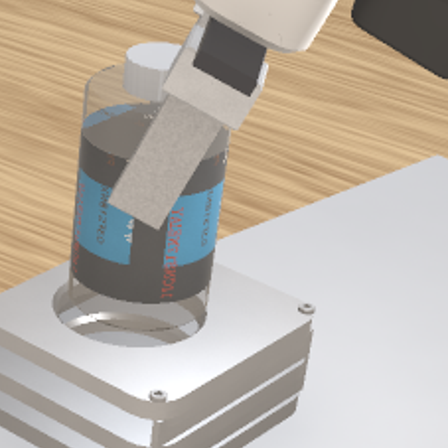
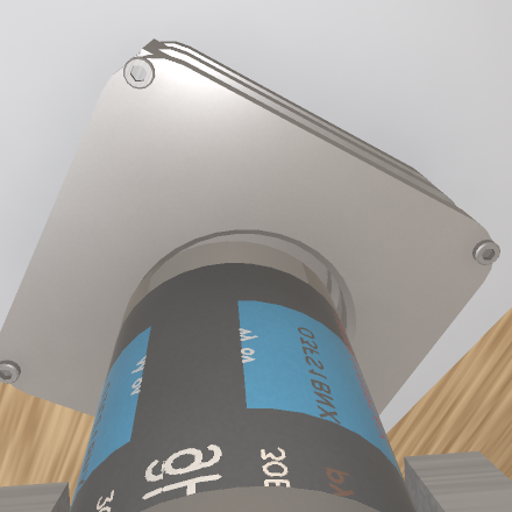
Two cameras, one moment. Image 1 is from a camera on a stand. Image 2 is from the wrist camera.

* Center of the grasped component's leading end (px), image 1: [137, 298]
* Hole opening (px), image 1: [129, 307]
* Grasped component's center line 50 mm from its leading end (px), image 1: [150, 181]
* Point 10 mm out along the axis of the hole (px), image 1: [131, 285]
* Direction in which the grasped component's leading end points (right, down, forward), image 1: [-0.04, 0.83, 0.56]
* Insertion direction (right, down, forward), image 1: [-0.04, 0.82, 0.57]
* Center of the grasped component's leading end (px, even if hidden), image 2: [231, 334]
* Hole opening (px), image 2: [242, 335]
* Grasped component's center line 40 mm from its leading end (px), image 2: [237, 458]
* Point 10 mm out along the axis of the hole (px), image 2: [244, 358]
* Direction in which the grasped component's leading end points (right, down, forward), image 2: [-0.06, -0.41, 0.91]
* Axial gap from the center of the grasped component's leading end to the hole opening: 2.9 mm
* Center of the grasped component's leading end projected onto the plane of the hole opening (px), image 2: [230, 328]
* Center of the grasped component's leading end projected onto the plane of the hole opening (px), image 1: [136, 304]
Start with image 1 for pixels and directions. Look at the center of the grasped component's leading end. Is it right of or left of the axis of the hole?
Right
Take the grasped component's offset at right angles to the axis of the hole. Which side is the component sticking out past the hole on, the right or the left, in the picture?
right
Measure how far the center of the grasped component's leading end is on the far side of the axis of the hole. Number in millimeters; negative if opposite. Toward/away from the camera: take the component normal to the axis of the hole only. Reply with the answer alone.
2.7
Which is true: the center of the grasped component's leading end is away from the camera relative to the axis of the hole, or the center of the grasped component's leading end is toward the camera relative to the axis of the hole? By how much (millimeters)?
Away, 2.7 mm
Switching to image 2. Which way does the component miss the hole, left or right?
left
